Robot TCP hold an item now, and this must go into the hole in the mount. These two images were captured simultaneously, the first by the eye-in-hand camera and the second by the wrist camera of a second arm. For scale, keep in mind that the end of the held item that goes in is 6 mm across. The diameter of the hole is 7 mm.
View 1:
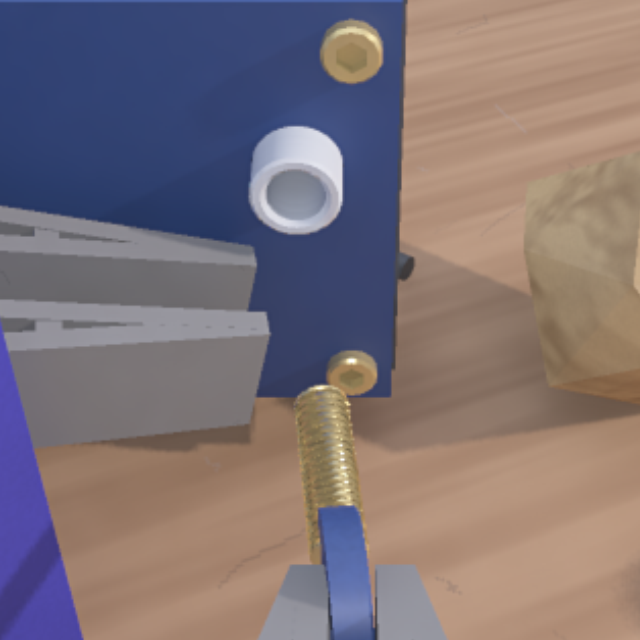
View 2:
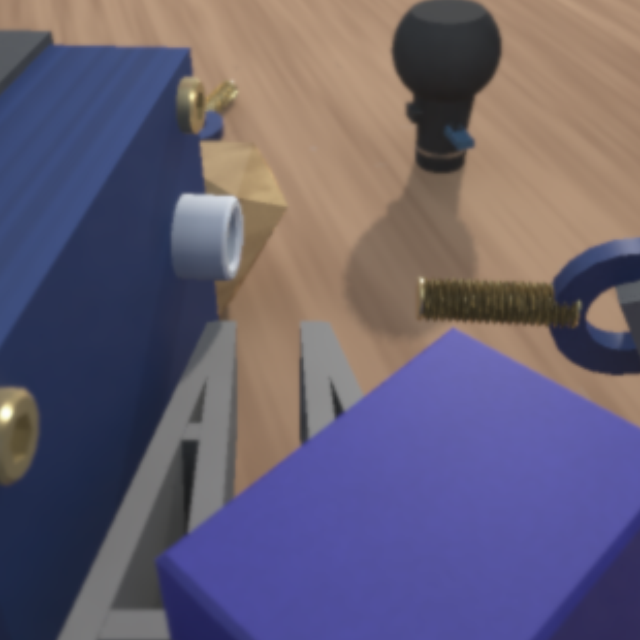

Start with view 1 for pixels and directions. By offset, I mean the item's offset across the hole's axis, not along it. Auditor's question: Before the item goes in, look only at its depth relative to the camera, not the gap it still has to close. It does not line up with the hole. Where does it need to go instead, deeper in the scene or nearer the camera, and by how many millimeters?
Nearer the camera, 9.9 mm
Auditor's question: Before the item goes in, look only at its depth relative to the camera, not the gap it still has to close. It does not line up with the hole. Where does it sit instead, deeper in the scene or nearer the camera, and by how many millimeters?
Deeper in the scene, 9.9 mm
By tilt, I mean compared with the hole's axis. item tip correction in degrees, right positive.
6
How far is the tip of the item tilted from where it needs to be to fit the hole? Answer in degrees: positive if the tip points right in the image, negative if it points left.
-6°
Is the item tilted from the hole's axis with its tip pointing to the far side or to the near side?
Near side
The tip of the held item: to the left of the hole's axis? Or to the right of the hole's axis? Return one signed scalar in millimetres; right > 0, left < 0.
3.7
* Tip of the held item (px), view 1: (321, 402)
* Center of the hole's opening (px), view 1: (295, 199)
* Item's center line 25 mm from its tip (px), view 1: (344, 597)
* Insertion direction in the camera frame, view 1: [0.00, -0.71, 0.71]
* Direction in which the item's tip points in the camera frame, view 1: [-0.10, -0.74, 0.67]
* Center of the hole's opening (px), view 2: (234, 239)
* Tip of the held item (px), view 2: (417, 298)
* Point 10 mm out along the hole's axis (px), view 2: (312, 243)
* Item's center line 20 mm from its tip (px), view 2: (572, 305)
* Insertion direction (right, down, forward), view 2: [-0.98, -0.05, 0.18]
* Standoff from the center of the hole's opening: 23.2 mm
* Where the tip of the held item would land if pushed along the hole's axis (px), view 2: (244, 287)
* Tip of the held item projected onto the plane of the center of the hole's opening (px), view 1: (324, 267)
